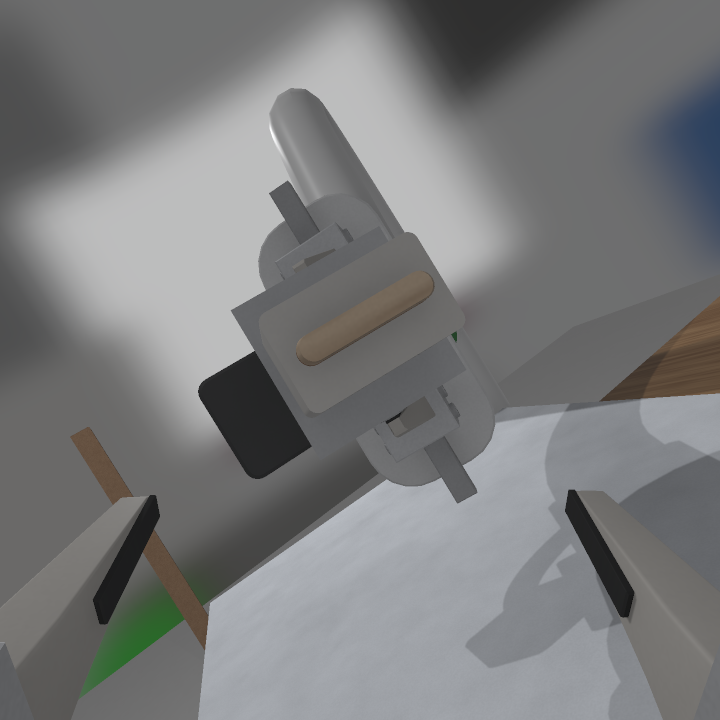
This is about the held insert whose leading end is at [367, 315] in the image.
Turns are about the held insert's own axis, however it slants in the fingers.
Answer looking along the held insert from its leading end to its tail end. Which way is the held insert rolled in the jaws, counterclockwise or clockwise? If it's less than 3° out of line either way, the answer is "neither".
neither
